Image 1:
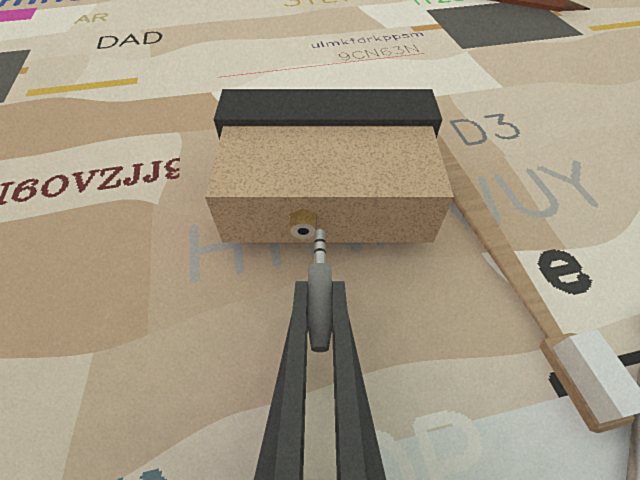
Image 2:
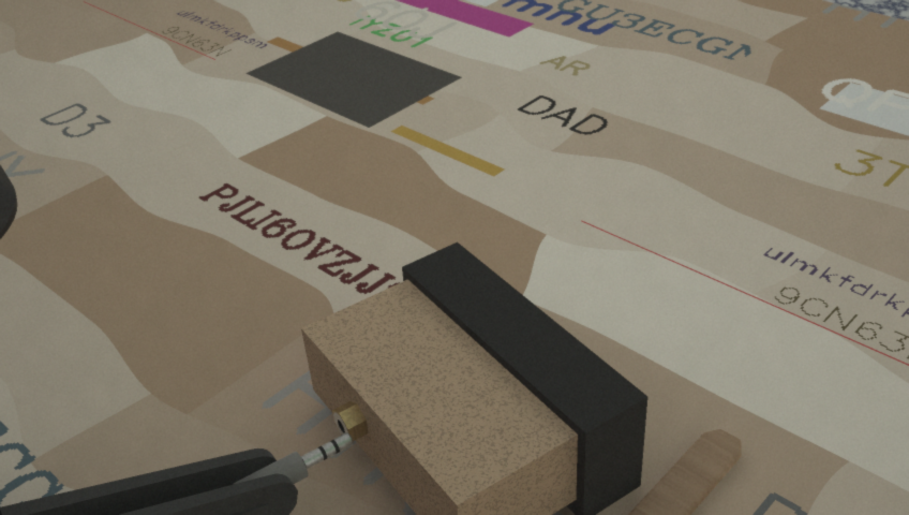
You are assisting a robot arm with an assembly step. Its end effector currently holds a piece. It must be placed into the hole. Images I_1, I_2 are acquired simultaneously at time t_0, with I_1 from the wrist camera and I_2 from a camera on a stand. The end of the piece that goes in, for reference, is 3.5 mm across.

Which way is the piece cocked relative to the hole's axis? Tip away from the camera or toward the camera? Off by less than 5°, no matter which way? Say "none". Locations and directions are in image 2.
none

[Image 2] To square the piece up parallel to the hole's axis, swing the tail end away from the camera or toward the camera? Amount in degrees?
0°

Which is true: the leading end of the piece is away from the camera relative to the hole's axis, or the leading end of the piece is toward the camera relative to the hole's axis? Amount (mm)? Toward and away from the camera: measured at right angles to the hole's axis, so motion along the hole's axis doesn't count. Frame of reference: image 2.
3.7 mm toward
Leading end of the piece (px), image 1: (319, 231)
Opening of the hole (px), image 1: (303, 231)
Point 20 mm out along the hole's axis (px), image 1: (301, 287)
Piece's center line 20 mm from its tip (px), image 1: (319, 287)
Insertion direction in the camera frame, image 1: [0.00, -0.81, 0.59]
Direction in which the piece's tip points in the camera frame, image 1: [0.00, -0.81, 0.59]
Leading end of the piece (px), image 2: (350, 438)
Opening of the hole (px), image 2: (341, 426)
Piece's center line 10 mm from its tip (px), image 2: (315, 456)
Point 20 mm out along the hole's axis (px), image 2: (270, 462)
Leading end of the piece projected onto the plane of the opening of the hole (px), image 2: (351, 437)
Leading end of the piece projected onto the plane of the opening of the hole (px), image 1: (319, 230)
